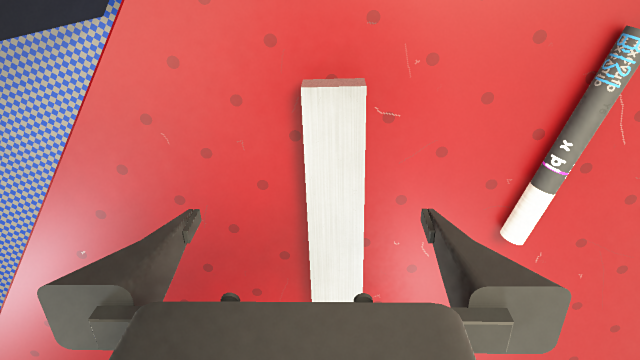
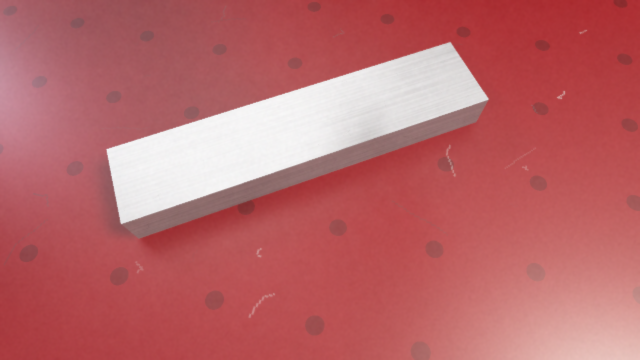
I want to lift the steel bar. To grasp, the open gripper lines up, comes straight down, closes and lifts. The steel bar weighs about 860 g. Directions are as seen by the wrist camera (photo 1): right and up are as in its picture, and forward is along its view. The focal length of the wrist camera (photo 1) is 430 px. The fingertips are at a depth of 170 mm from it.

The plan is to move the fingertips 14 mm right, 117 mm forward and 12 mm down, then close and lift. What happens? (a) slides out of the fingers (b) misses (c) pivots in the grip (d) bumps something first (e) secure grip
e

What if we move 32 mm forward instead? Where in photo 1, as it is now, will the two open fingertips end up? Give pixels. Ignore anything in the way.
[218, 209] and [404, 208]

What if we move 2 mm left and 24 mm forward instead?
[210, 210] and [402, 209]
